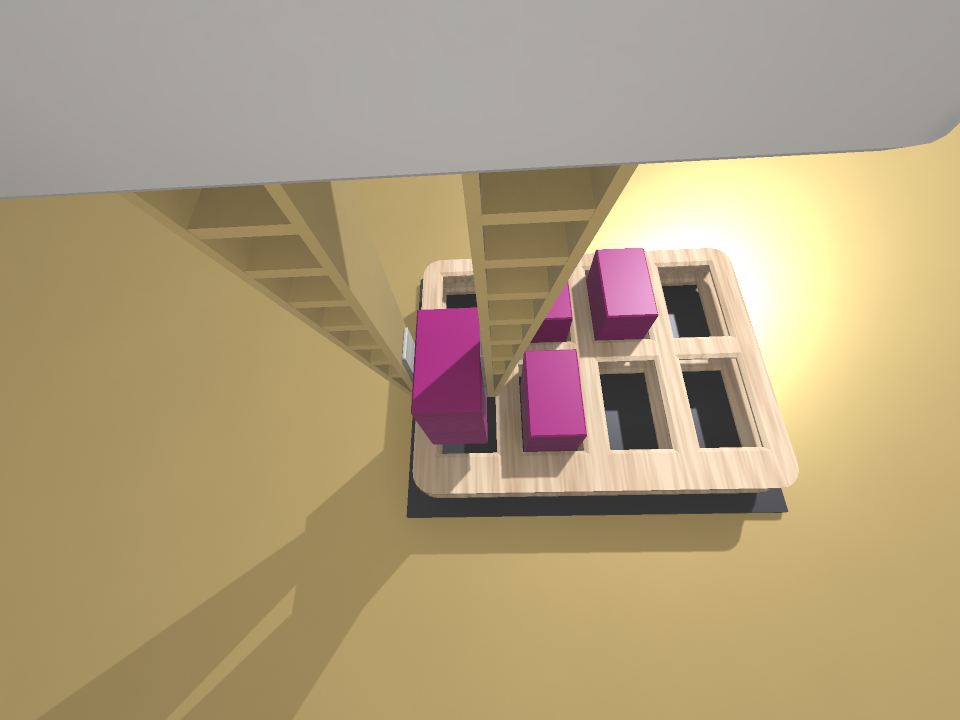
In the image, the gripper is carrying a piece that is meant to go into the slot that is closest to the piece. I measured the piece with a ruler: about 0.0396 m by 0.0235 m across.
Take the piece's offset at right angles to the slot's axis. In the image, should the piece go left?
No
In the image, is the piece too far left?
Yes
